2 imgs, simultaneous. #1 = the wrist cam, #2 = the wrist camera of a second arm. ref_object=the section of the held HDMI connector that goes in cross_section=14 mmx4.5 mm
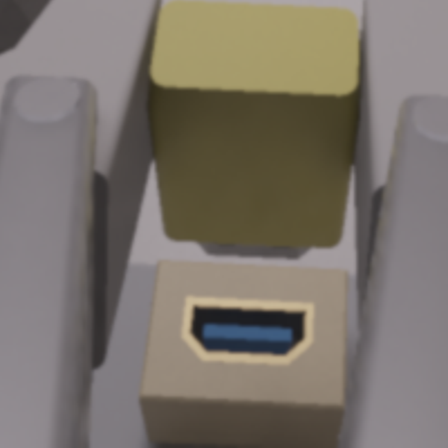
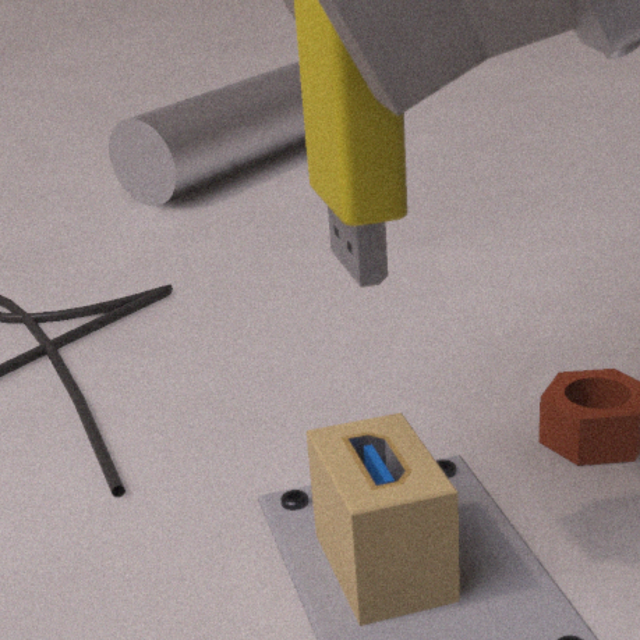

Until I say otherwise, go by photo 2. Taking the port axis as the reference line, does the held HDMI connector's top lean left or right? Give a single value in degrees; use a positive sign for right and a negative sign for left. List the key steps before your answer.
Bottom at (361, 267)
20 mm back along its center line: (351, 116)
If it were straight, that would be at (351, 116)
The difference has a component of 0.0 px right
At about 7.99 px/mm, that's 0.0 / 7.99 = 0.0 mm
Its top leans asin(0.0 / 20) = 0° that way
Answer: 0
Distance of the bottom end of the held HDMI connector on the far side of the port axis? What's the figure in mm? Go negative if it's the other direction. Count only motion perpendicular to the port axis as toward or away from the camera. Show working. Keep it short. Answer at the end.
Photo 2: bottom at (361, 267), port at (378, 458)
Photo 1: bottom at (254, 236), port at (247, 330)
Let g be the gap along the axis, d the offset away from photo 2's camera, and s the offset to the right in photo 2
s ≈ -0.8 mm
In photo 2 it looks 26.0 mm out along the axis: 0.86 g + 0.51 d = 26.0
In photo 1 it looks 0.8 mm across the axis (right is positive): 0.93 d - 0.35 s = 0.8
Solving: g = 29.9 mm, d = 0.6 mm
Answer: 0.6
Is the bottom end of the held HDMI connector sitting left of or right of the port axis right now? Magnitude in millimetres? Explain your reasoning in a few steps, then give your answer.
Bottom at (361, 267), port at (378, 458)
Gap along the axis ≈ 29.9 mm
Pushed straight in, it lands at (373, 456)
Its miss has a component of 5.3 px left
Scale that way ≈ 6.67 px/mm
Offset = 5.3 / 6.67 = 0.8 mm
Answer: Left, 0.8 mm
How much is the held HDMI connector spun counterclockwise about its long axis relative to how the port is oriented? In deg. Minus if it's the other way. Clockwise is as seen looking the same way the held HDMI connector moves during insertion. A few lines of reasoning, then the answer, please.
Across its bottom, its midline runs from (345, 270) to (377, 265)
Matched to the port, that would run from (345, 270) to (377, 265)
So it's rolled about 0°
Answer: 0
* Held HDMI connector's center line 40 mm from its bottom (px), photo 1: (256, 60)
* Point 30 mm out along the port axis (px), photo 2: (367, 268)
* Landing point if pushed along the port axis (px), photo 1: (253, 325)
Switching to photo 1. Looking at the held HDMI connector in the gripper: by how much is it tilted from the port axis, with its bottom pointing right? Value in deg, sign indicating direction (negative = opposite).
0
